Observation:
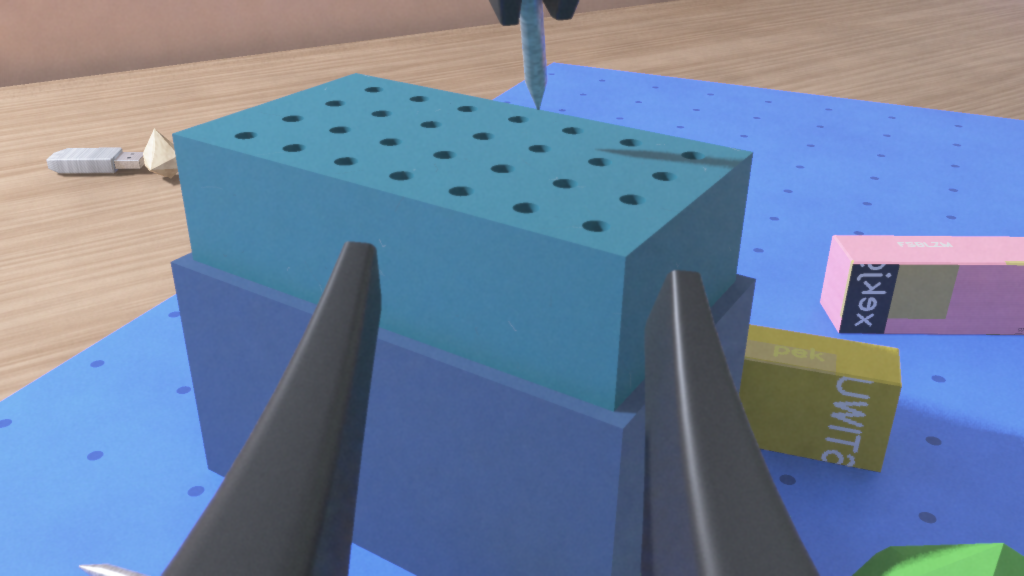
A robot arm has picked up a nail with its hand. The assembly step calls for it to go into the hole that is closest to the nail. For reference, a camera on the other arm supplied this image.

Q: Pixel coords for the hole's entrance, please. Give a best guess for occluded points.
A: (539, 148)
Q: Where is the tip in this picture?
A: (538, 109)
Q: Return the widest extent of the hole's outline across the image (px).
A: 23
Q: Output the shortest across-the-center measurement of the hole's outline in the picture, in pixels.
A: 8
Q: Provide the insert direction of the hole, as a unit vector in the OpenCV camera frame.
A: [-0.01, 0.88, 0.47]
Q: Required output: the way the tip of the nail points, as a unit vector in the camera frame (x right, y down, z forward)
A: [0.08, 0.69, 0.72]
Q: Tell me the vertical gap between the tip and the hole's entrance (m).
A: 0.009
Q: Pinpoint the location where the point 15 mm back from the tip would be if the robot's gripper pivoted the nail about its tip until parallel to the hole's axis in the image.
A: (540, 38)
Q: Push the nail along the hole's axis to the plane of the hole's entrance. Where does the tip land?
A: (537, 147)
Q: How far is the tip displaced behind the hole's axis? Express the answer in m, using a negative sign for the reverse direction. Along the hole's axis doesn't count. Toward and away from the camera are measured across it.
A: 0.001
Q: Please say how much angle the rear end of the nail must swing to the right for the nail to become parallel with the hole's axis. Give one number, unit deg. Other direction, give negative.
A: 5
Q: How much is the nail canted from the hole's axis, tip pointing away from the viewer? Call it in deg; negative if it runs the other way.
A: 19
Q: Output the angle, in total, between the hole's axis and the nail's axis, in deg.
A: 19
